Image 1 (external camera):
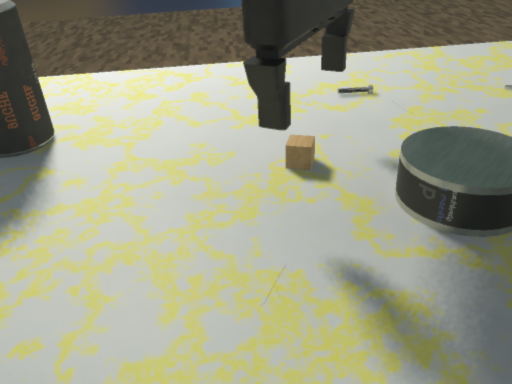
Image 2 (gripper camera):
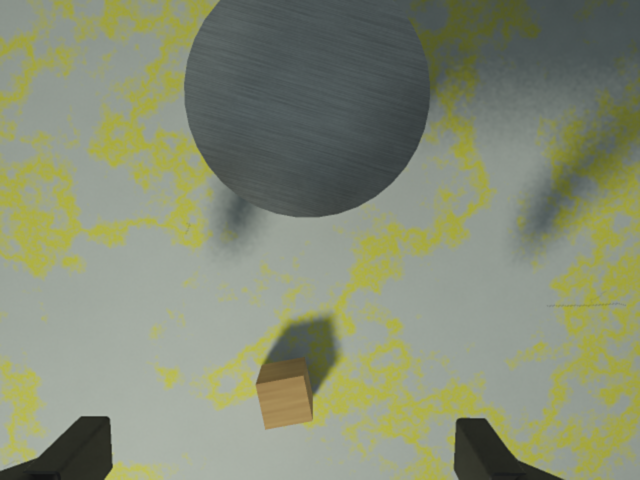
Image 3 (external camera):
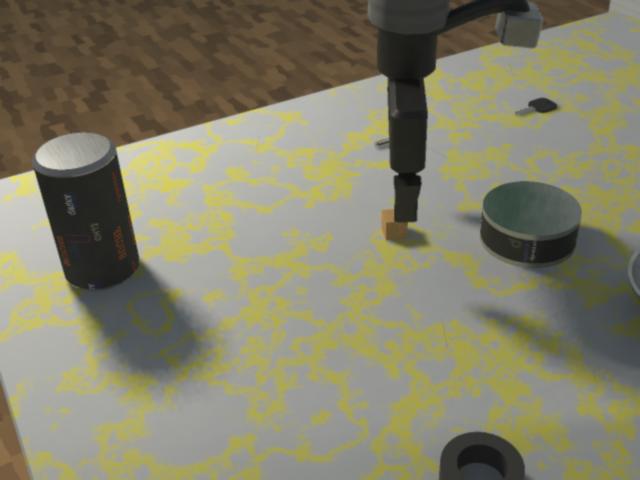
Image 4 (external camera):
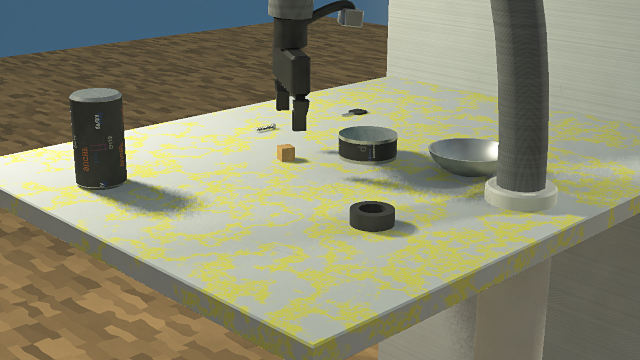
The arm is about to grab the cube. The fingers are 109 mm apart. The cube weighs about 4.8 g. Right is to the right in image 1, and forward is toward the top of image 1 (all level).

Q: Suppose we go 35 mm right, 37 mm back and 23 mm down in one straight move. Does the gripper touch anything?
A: No
